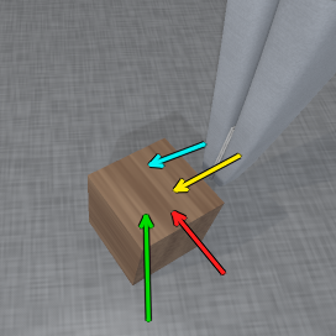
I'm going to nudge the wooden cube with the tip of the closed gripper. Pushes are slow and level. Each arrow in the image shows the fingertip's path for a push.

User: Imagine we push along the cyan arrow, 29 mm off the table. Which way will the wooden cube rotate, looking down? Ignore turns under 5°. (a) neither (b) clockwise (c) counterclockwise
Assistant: c
